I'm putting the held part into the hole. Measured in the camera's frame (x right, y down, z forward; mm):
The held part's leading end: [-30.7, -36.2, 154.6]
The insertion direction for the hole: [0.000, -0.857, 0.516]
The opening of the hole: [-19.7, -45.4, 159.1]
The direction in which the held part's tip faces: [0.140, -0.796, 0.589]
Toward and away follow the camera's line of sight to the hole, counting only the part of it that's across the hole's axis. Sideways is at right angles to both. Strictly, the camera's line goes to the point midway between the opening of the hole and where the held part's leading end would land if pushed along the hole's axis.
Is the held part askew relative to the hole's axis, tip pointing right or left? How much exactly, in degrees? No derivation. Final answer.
Right, 9°
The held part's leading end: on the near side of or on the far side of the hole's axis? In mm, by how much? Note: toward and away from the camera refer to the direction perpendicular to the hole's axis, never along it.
Far side, 3 mm
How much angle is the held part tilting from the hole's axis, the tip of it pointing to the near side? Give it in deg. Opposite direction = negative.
-4
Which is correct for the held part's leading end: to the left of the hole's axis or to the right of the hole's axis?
Left
